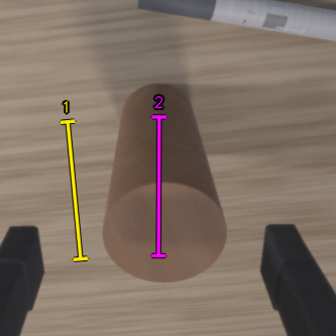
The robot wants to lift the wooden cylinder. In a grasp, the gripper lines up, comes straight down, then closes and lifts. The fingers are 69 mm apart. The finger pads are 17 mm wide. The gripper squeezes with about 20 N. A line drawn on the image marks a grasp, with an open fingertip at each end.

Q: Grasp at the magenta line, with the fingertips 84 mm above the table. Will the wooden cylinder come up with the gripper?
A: Yes
